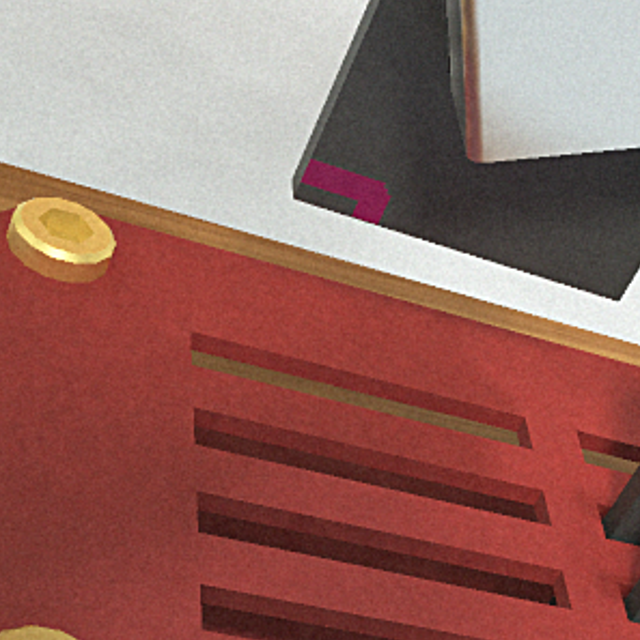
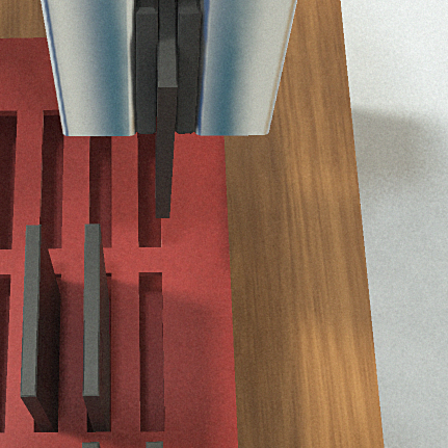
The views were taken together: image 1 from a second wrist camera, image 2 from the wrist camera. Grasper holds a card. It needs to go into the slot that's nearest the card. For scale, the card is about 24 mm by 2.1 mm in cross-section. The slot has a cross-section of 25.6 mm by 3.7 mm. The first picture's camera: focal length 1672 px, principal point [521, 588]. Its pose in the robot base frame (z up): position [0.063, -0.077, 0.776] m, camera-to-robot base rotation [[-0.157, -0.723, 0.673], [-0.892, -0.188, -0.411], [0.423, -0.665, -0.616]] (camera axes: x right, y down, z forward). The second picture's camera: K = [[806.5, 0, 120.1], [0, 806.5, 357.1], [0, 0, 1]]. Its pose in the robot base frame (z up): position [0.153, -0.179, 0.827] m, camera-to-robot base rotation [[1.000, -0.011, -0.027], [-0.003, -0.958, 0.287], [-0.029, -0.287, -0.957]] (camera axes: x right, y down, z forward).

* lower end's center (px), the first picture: [460, 245]
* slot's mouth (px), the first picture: [367, 392]
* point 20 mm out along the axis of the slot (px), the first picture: [483, 159]
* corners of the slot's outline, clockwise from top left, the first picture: [190, 330], [525, 417], [533, 450], [191, 364]
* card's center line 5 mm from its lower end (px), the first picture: [492, 185]
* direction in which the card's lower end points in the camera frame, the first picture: [-0.43, 0.66, 0.61]
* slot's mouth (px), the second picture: [149, 175]
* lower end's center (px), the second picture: [162, 145]
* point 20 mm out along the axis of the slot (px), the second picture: [149, 104]
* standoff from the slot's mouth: 12.4 mm
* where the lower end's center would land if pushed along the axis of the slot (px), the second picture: [160, 186]
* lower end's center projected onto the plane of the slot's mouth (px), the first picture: [390, 382]
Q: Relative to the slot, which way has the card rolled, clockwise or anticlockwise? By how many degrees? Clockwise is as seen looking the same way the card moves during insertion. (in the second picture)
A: clockwise, 1 degree
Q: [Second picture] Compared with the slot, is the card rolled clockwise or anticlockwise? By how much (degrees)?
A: clockwise, 1 degree
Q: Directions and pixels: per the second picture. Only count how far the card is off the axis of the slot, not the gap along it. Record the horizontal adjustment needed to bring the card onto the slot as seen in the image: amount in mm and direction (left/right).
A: 1.9 mm left
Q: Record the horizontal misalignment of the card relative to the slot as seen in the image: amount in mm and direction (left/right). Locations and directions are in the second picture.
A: 1.9 mm right
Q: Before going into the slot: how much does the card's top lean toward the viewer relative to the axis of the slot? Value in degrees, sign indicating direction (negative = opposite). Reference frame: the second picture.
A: 1
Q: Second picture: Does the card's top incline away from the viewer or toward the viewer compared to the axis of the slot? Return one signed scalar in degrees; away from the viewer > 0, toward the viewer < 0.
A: -1
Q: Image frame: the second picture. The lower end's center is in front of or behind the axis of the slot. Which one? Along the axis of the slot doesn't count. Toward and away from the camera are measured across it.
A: in front
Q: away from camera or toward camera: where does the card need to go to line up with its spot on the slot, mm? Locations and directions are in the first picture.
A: toward camera, 2.5 mm
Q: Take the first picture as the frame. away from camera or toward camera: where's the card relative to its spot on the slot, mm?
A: away from camera, 2.5 mm
